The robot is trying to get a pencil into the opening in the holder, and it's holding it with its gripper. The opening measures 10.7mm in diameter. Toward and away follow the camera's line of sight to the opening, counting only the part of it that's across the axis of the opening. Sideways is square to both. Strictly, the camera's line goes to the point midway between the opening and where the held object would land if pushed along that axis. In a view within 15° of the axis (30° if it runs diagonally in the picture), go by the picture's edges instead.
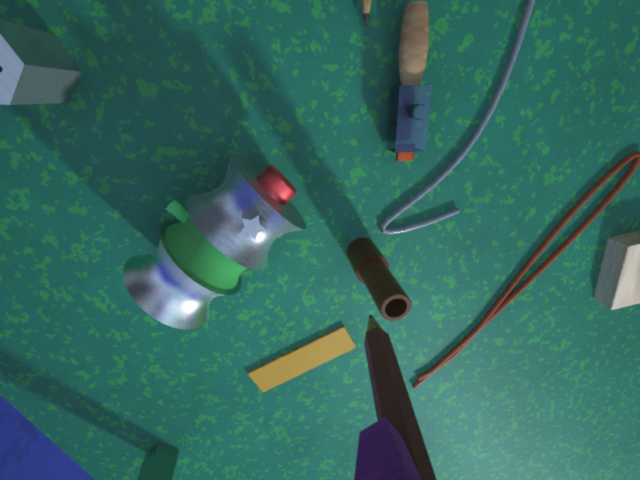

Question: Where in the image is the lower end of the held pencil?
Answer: (370, 315)
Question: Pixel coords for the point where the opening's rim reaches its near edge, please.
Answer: (391, 300)
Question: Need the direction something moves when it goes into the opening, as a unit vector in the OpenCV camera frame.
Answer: [-0.15, -0.40, 0.90]
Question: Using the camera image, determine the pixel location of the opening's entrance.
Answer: (396, 308)
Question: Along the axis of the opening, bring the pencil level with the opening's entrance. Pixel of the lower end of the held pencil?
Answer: (360, 295)
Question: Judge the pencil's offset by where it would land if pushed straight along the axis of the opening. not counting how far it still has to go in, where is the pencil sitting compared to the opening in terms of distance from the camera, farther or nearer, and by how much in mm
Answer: nearer, 15.8 mm
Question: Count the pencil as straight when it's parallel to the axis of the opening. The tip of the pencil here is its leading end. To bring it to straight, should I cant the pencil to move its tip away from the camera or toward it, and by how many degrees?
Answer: Tip toward the camera, 15°
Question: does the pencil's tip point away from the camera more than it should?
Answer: yes
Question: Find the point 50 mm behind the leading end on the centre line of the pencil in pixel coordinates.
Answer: (392, 403)
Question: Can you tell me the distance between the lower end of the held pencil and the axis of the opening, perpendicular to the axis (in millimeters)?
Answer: 19.3 mm
